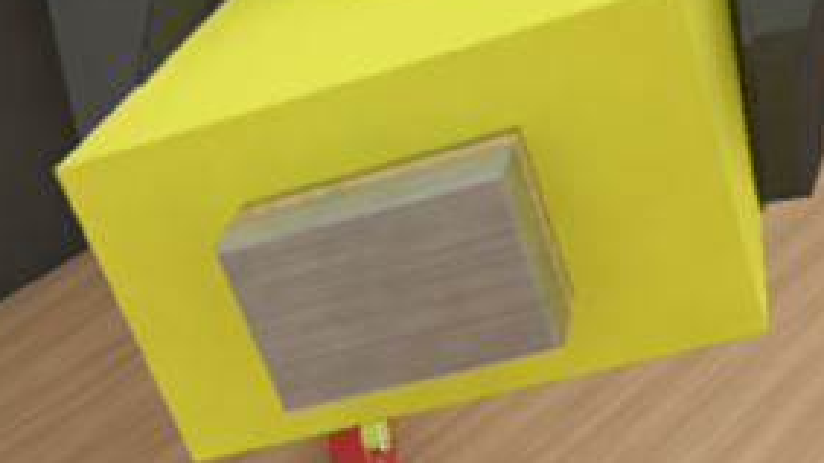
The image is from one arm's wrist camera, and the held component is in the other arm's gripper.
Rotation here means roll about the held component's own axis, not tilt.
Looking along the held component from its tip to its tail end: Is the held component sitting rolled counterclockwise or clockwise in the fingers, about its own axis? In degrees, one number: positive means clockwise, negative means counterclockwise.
-8
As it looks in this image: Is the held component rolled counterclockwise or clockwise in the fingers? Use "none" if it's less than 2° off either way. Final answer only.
Counterclockwise
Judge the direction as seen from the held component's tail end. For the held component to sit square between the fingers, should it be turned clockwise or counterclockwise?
Counterclockwise
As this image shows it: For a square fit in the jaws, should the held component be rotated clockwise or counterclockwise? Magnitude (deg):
Clockwise, 8°
